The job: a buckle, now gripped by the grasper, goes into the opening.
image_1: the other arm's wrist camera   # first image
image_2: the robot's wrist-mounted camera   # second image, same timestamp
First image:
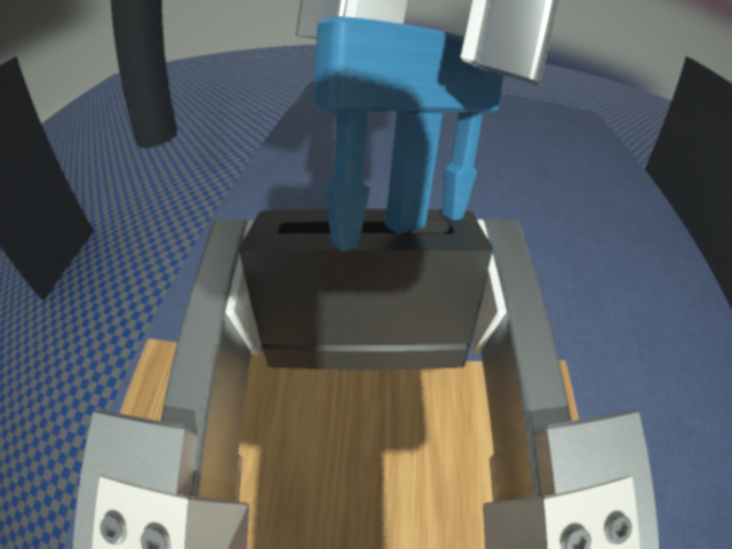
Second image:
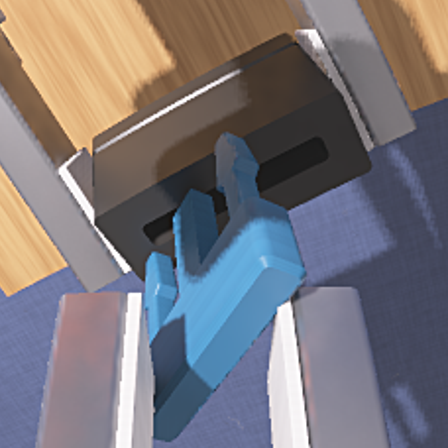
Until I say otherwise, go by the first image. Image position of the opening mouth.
(365, 227)

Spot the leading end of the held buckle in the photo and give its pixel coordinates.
(404, 227)

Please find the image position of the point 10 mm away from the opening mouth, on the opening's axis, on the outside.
(365, 182)

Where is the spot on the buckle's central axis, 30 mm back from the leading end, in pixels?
(423, 78)

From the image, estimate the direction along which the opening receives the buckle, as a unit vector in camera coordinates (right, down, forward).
[0.00, 0.82, 0.57]

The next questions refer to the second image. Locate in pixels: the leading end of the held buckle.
(192, 205)

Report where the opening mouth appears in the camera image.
(234, 191)

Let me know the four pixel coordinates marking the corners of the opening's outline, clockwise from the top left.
(139, 227), (320, 134), (331, 158), (155, 247)

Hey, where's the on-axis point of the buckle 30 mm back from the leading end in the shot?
(206, 321)

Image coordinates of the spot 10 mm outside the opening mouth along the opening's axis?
(245, 221)

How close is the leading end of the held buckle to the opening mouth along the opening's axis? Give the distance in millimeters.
1.1 mm

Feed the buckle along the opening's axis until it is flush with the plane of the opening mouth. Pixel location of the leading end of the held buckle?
(191, 202)

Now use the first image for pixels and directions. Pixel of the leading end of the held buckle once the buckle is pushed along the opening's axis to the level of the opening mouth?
(404, 232)

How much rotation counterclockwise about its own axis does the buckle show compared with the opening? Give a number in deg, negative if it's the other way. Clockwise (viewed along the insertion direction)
34.8

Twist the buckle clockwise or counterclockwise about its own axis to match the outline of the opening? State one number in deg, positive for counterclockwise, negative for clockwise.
-34.8

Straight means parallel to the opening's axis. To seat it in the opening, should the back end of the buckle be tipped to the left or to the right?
left

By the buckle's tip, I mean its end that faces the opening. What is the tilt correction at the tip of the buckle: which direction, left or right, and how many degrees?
Right, 4.0°

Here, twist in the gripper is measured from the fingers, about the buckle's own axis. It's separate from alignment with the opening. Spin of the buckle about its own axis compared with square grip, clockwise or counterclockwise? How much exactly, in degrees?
clockwise, 28.7 degrees

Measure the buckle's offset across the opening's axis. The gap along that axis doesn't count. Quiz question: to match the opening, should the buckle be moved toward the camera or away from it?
Away from it

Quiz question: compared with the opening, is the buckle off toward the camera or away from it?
Toward it

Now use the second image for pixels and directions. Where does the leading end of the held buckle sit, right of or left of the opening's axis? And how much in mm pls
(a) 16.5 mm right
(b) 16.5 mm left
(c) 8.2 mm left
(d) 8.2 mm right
c
